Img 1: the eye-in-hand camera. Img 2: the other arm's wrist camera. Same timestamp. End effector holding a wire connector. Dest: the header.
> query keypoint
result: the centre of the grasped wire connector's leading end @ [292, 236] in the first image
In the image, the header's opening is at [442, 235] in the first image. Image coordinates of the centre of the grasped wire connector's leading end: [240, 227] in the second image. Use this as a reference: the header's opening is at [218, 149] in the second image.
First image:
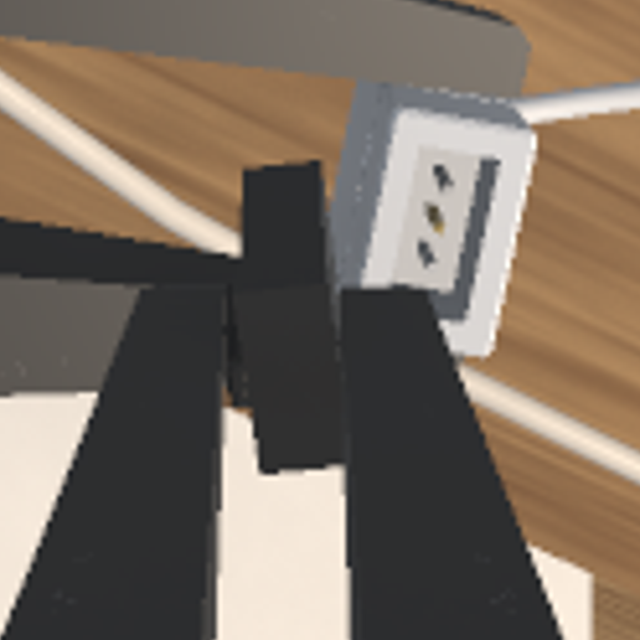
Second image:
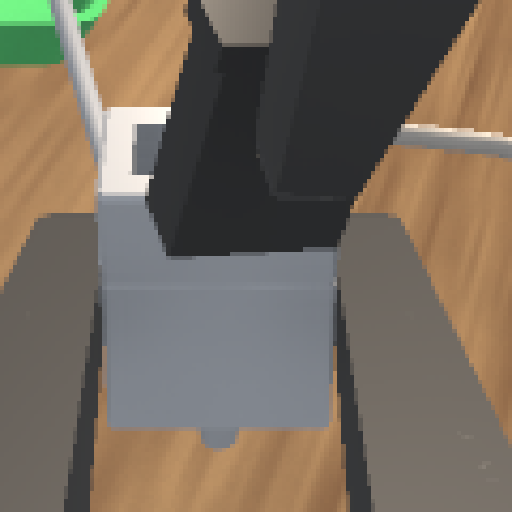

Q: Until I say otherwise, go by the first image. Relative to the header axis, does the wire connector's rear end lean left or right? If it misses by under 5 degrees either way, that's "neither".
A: left

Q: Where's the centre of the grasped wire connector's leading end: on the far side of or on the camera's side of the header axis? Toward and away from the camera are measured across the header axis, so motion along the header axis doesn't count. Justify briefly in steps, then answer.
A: The first image: leading end at [292, 236], header at [442, 235]
The second image: leading end at [240, 227], header at [218, 149]
Let g be the gap along the axis, d the offset away from the first image's camera, and s the offset to the right in the first image
s ≈ -10.3 mm
In the first image it looks -4.0 mm out along the axis: 0.32 g + 0.94 d + 0.11 s = -4.0
In the second image it looks -5.2 mm out along the axis: 0.78 g + 0.29 d + 0.55 s = -5.2
Solving: g = 2.0 mm, d = -3.7 mm
Answer: camera's side

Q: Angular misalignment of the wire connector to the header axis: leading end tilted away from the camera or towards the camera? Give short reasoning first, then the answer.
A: Leading end at [292, 236]
10 mm back along its center line: [293, 314]
If it were straight, that would be at [300, 282]
The difference has a component of 30.1 px away from the camera
At about 14.64 px/mm, that's 30.1 / 14.64 = 2.1 mm
Its rear end leans asin(2.1 / 10) = 12° that way, so its leading end points towards the camera
Answer: towards

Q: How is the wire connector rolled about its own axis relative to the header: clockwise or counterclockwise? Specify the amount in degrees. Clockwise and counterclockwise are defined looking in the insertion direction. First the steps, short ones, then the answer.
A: Across its leading end, its midline runs from [254, 241] to [331, 232]
Matched to the header, that would run from [254, 230] to [330, 243]
So it's rolled about 19° counterclockwise
Answer: counterclockwise, 19 degrees

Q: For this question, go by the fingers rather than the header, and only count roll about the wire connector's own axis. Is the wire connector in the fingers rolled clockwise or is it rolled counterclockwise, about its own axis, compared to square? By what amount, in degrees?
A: counterclockwise, 7 degrees
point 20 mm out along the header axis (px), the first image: [484, 331]
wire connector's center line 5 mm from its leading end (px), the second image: [258, 170]
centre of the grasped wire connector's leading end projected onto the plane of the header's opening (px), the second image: [239, 251]
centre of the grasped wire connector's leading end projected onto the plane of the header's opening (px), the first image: [291, 228]

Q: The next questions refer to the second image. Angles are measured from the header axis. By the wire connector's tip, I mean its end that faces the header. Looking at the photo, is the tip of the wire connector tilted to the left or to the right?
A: To the left.
